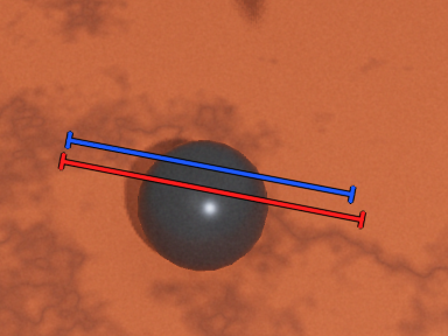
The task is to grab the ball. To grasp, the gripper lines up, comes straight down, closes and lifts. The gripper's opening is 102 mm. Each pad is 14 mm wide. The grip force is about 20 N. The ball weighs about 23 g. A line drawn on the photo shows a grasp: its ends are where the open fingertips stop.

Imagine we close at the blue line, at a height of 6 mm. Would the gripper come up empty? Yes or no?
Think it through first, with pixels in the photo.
Open fingertips: (69, 140) and (351, 194)
Way in: clear.
The fingers overlap it by 25 mm from their tips.
They only catch its edge, so the first finger pushes it aside.
Answer: Yes
